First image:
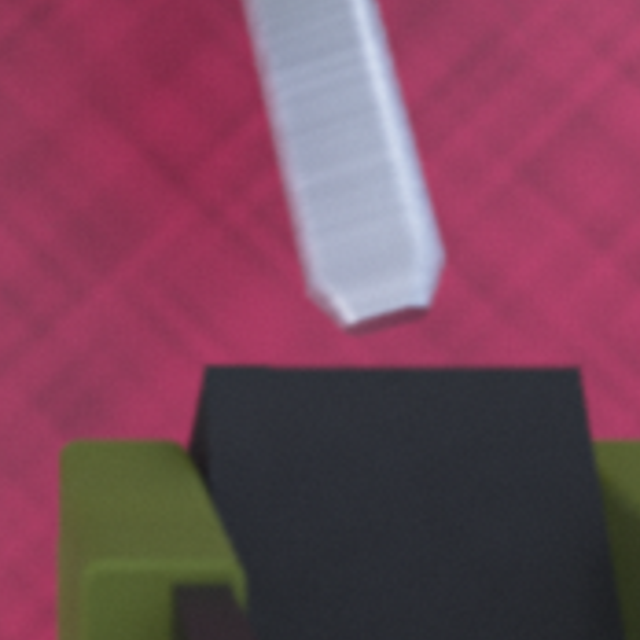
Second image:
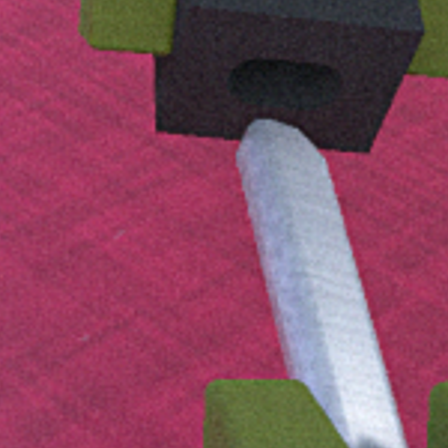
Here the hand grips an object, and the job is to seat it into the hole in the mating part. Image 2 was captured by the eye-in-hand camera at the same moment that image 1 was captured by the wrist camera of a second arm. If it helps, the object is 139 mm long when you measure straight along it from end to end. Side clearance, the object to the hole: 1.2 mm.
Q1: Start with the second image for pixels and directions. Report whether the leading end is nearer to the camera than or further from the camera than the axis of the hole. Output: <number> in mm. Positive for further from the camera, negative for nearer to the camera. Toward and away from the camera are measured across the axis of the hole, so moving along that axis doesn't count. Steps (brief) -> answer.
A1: The second image: leading end at (274, 132), hole at (284, 84)
The first image: leading end at (386, 320), hole at (366, 425)
Let g be the gap along the axis, d the offset away from the second image's camera, and s the offset to the right in the second image
s ≈ -1.8 mm
In the second image it looks 5.2 mm out along the axis: 0.72 g + 0.69 d + 0.01 s = 5.2
In the first image it looks 8.1 mm out along the axis: 0.91 g - 0.35 d + 0.21 s = 8.1
Solving: g = 8.7 mm, d = -1.5 mm
Answer: -1.5
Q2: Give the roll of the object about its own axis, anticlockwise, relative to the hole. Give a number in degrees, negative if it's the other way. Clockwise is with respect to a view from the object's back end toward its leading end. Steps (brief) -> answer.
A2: Across its leading end, its midline runs from (265, 141) to (282, 124)
Matched to the hole, that would run from (270, 142) to (277, 123)
So it's rolled about 23° clockwise
Answer: -23
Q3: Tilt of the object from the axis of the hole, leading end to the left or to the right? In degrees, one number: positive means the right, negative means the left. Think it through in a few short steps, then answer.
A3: Leading end at (274, 132)
30 mm back along its center line: (333, 359)
If it were straight, that would be at (298, 357)
The difference has a component of 35.0 px to the right
At about 10.27 px/mm, that's 35.0 / 10.27 = 3.4 mm
Its back end leans asin(3.4 / 30) = 7° that way, so its leading end points to the left
Answer: -7
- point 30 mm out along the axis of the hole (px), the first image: (334, 104)
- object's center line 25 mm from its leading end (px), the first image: (323, 64)
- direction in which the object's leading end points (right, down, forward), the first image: [0.10, 0.88, -0.47]
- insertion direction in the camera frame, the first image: [-0.02, 0.88, -0.47]
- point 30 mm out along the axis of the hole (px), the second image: (309, 293)
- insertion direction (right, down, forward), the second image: [0.01, -0.78, 0.62]
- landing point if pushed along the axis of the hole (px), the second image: (268, 77)
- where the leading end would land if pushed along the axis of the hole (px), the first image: (397, 421)
